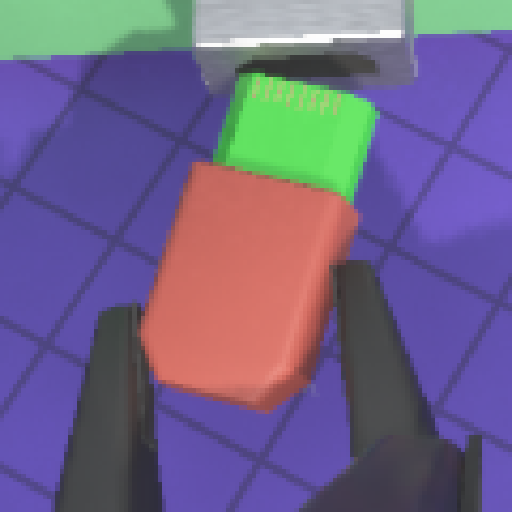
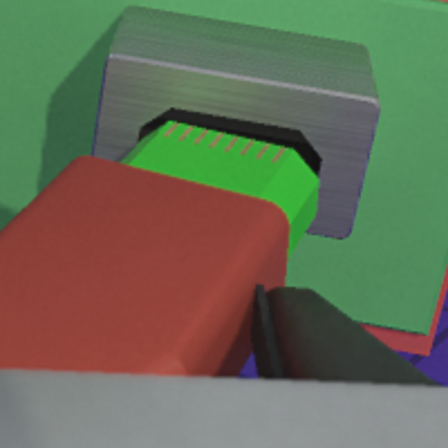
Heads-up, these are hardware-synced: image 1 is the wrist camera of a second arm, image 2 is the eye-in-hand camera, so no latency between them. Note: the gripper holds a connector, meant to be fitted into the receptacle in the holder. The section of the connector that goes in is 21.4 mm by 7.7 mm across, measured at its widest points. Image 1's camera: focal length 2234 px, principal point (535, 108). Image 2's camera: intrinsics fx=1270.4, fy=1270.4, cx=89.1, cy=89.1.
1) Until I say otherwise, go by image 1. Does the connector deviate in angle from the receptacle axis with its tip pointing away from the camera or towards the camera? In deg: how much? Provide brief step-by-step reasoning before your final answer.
If it were straight, the connector would be seen about 65° from end-on
It's seen about 76° from end-on
Its back end leans 76 - 65 = 11° away from the camera, so its tip points towards the camera
Final answer: towards, 11°
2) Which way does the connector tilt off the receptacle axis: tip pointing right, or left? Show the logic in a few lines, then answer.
Tip at (306, 90)
30 mm back along its center line: (248, 278)
If it were straight, that would be at (308, 276)
The difference has a component of 60.2 px left
At about 6.84 px/mm, that's 60.2 / 6.84 = 8.8 mm
Its back end leans asin(8.8 / 30) = 17° that way, so its tip points right
Final answer: right
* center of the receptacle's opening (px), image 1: (306, 66)
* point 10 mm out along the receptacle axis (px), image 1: (306, 126)
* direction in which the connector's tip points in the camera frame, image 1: [0.26, -0.93, 0.26]
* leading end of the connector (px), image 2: (229, 163)
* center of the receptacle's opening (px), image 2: (229, 149)
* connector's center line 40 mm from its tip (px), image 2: (68, 364)
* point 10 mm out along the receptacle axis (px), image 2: (226, 185)
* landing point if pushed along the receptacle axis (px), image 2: (230, 149)
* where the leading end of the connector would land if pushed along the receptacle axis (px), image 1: (306, 66)
